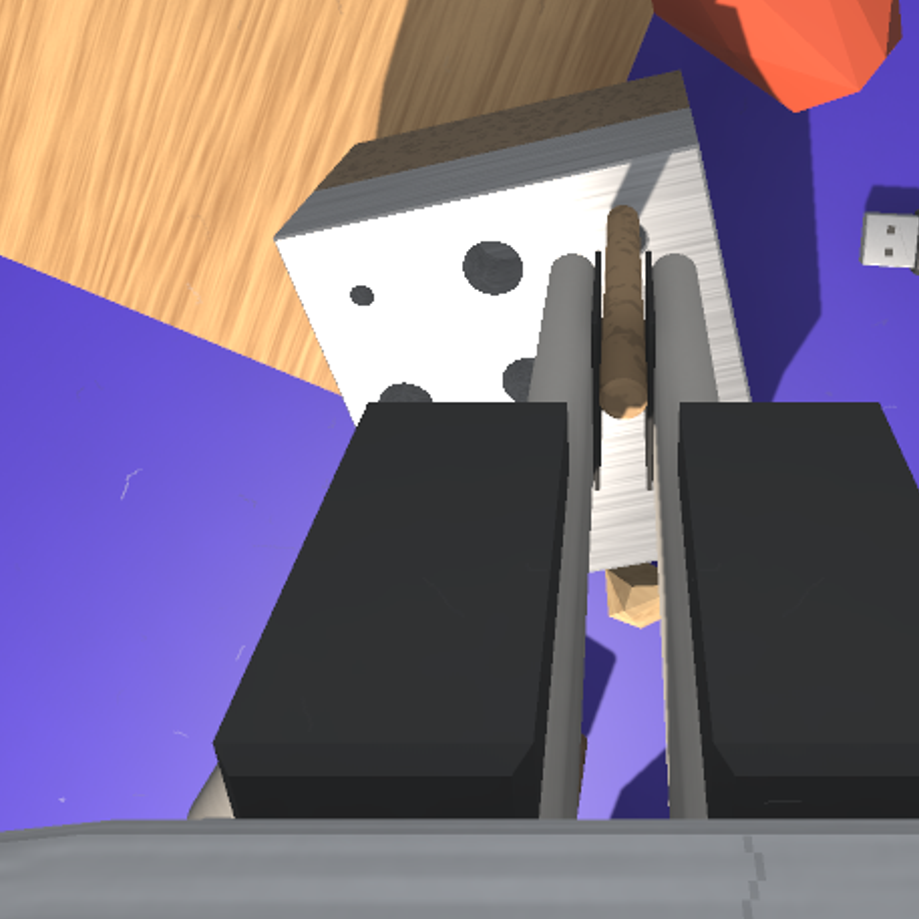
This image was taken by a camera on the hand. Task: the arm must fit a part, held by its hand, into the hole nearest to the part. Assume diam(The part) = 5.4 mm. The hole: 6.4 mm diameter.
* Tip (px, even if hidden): (623, 218)
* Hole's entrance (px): (628, 239)
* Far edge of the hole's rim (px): (628, 256)
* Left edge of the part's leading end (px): (610, 218)
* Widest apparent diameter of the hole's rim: 37 px
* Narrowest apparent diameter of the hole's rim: 33 px
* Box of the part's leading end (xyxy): [610, 206, 635, 230]
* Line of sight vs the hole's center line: 24°
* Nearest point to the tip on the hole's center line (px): (628, 242)
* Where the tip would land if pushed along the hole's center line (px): (623, 216)
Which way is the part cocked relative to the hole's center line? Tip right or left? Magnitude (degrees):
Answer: 0°
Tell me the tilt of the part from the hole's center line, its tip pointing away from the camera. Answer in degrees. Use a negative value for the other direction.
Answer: +2
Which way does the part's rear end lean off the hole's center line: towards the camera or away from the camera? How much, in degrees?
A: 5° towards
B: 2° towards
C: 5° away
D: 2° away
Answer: B
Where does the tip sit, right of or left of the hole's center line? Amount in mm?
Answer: Left, 1 mm
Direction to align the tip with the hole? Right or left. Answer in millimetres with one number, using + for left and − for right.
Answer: -1
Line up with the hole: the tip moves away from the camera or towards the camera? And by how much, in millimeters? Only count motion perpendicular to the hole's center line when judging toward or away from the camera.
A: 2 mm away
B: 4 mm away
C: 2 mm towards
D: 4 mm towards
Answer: B
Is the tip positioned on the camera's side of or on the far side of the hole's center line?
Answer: Camera's side
